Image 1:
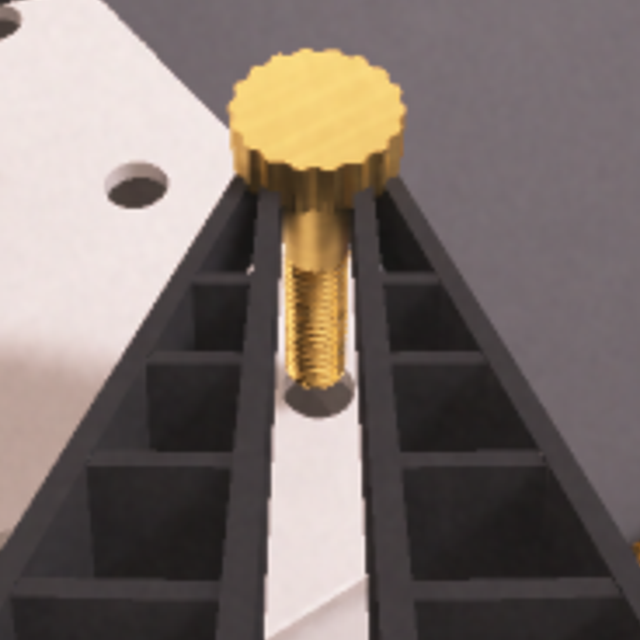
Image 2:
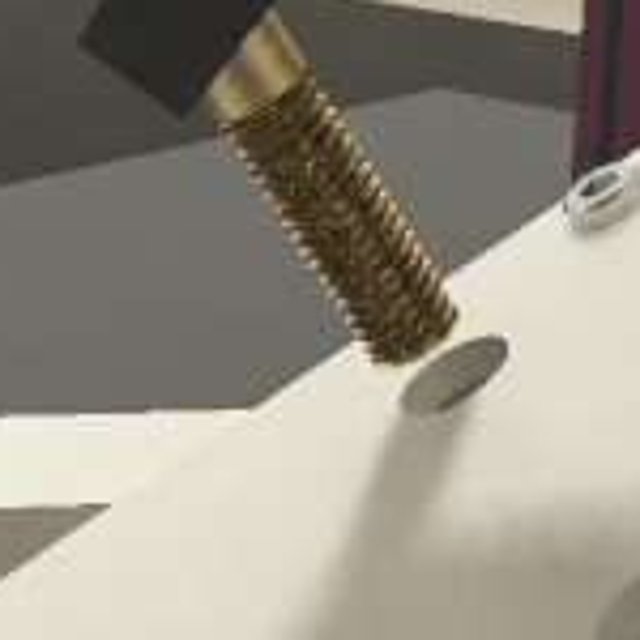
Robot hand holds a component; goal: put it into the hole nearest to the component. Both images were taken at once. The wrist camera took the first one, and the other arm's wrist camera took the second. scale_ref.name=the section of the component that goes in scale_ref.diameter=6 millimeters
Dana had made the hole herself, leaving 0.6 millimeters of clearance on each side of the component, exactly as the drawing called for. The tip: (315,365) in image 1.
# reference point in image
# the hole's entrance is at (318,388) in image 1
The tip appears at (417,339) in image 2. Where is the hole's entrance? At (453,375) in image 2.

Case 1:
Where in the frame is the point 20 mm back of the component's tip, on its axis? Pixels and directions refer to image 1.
(316,227)
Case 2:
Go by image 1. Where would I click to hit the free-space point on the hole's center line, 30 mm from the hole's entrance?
(319,177)
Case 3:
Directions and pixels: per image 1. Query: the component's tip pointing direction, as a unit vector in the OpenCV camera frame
[0.00, 0.69, 0.72]
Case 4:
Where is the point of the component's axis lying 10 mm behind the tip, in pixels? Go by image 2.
(328,198)
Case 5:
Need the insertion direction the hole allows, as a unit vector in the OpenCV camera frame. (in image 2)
[0.50, 0.81, 0.31]
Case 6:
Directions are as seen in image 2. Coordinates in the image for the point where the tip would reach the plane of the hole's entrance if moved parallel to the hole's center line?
(444,381)
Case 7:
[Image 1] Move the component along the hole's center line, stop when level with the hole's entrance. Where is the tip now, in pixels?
(315,384)
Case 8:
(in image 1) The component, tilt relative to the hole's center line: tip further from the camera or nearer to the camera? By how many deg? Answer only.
0.0°
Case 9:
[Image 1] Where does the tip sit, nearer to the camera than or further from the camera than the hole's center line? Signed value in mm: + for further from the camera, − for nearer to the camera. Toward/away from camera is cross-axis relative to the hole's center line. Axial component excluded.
0.5
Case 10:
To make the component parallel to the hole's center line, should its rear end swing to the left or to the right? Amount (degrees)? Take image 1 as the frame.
0.2° left
